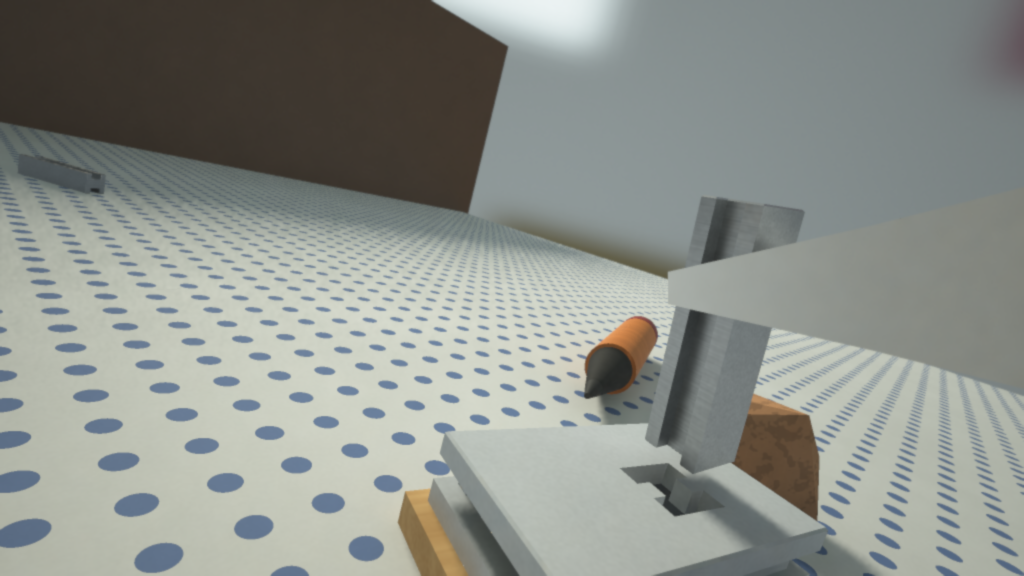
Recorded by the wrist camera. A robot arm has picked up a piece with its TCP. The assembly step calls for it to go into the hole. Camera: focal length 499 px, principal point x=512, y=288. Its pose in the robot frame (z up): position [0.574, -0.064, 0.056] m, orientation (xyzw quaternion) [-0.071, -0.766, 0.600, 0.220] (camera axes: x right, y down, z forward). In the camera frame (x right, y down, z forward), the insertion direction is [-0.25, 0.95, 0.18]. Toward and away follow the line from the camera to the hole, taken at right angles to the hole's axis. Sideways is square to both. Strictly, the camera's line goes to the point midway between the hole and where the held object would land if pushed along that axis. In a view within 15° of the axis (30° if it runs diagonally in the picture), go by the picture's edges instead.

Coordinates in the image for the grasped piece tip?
x=688, y=451

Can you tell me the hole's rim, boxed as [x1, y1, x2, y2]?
[623, 463, 721, 515]

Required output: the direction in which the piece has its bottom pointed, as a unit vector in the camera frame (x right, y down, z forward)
[-0.15, 0.96, 0.23]

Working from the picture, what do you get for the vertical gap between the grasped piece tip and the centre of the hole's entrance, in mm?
3.8

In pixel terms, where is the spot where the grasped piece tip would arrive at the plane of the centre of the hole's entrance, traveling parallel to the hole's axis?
x=681, y=471

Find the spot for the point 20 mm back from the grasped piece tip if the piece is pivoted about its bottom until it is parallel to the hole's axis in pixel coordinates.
x=727, y=340

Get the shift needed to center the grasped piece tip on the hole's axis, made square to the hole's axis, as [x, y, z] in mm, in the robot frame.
[5.8, 4.1, 0.0]

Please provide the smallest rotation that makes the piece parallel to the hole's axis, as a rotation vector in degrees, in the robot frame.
[0, -7, 0]

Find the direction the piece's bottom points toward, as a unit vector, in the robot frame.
[-0.12, 0.00, -0.99]

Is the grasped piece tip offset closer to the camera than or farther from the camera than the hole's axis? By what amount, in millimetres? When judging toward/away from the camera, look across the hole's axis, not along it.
7.1 mm farther

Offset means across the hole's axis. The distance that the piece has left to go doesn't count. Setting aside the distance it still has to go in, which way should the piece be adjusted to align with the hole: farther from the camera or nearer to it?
Nearer

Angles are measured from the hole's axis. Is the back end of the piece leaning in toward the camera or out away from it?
toward

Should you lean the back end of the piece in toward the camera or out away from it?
away

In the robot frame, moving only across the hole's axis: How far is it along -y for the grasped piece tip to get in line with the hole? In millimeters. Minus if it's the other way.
-4.1

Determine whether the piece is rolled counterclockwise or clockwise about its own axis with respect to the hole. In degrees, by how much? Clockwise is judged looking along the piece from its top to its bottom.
2 degrees counterclockwise

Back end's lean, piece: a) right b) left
b

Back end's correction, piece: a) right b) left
a
